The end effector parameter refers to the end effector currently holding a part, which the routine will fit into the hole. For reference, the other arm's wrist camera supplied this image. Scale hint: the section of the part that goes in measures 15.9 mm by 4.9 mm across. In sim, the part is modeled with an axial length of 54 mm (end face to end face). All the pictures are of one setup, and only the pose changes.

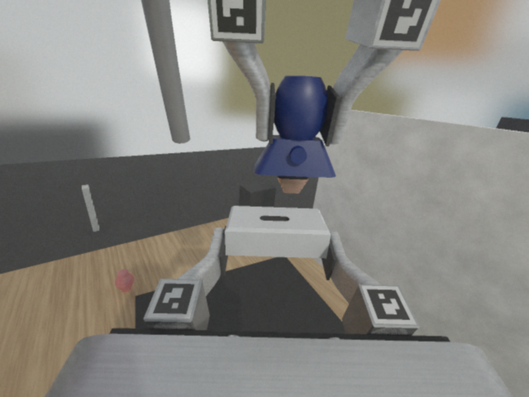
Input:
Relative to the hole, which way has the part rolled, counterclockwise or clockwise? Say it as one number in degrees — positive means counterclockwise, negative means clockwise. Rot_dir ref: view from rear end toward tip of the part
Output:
0
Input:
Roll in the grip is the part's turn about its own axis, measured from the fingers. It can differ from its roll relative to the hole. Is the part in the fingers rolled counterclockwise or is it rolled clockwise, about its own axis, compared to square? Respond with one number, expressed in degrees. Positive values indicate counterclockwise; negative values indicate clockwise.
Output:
0
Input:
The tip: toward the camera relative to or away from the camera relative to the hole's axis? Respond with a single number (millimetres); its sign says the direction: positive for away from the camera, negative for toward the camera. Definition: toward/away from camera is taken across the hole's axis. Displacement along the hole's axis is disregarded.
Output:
+1

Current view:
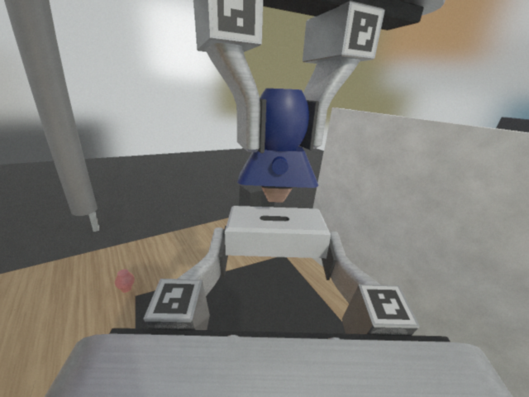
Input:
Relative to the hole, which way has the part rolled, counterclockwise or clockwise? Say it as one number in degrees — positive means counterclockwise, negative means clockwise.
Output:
0
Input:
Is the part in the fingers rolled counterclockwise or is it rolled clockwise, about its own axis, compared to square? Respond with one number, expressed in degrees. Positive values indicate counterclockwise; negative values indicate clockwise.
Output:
-23
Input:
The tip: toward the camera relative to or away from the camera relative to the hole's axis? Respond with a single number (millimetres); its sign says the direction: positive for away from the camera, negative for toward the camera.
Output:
0

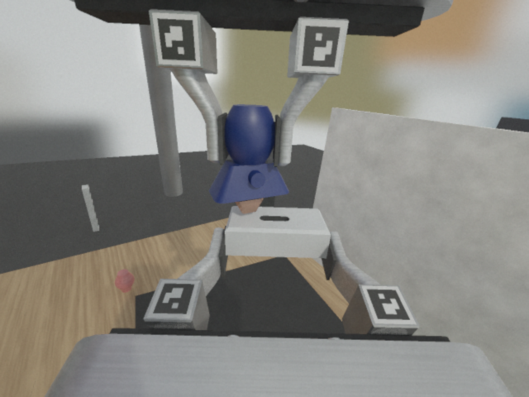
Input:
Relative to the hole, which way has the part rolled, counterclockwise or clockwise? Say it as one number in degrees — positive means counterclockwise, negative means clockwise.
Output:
+24
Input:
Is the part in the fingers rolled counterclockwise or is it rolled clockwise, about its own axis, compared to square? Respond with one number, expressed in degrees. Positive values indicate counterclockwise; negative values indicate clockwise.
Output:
+24
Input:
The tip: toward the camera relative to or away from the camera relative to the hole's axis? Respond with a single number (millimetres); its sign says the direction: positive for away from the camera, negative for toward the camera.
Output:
0

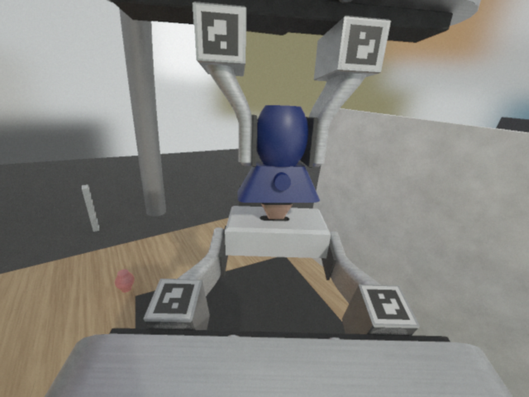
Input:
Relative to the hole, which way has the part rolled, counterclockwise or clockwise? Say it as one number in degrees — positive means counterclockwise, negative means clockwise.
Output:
+6
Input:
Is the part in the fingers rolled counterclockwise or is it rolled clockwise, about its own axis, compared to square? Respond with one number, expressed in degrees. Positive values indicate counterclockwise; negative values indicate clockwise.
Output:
0
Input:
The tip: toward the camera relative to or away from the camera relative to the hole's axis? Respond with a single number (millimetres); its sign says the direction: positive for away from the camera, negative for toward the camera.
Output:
-7

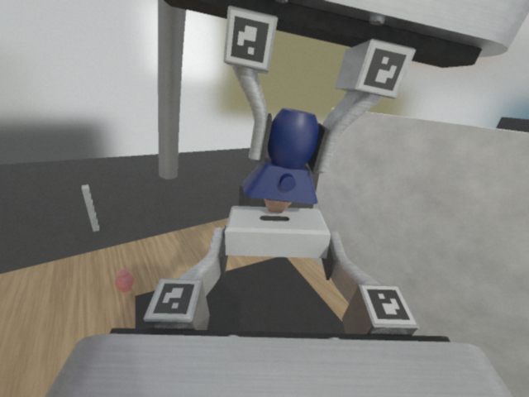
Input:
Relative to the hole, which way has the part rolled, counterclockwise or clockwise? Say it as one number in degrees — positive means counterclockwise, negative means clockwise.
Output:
+7
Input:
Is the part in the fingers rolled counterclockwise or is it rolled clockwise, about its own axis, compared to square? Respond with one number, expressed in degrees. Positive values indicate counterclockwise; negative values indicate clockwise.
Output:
+7
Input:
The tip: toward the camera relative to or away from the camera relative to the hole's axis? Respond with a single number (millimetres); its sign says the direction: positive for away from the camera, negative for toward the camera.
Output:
+3

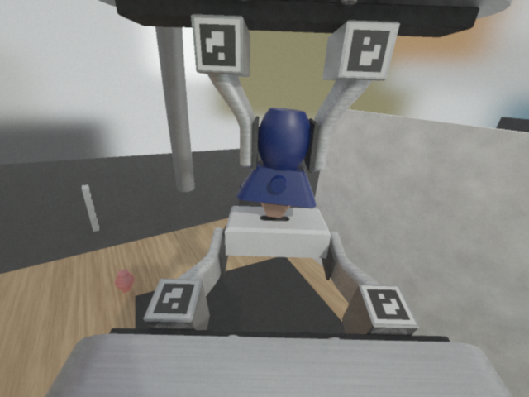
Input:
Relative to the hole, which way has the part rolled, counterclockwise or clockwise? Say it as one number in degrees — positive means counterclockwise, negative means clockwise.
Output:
-5
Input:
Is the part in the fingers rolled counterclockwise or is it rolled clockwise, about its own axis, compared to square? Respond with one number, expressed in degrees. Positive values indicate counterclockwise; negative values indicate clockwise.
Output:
-3
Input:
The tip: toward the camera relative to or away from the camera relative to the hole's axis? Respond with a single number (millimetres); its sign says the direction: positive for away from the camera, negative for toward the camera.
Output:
-2

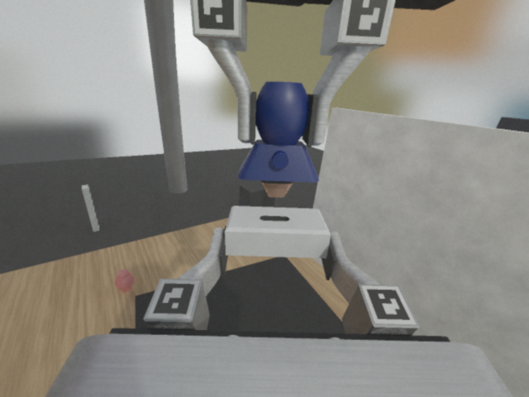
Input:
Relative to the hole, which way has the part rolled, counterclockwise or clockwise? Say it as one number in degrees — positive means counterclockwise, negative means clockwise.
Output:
0
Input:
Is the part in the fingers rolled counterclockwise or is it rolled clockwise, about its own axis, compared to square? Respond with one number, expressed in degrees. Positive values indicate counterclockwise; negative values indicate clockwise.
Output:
0
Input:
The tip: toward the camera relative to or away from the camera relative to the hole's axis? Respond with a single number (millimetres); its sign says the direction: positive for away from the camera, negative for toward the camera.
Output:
0

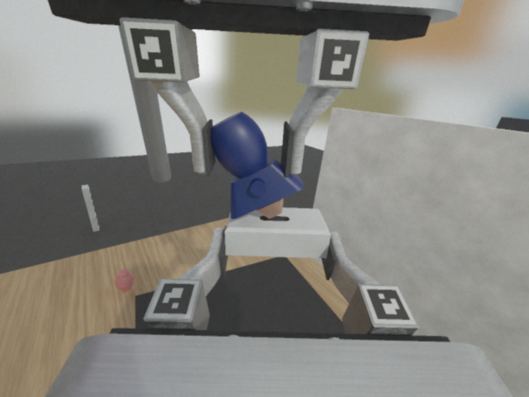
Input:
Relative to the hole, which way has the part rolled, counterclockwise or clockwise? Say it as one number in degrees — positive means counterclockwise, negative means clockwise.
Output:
+3
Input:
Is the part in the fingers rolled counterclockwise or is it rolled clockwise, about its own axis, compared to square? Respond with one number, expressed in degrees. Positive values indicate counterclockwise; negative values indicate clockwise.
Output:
0
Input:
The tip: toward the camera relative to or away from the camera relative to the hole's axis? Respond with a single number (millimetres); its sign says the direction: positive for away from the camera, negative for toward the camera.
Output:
-3
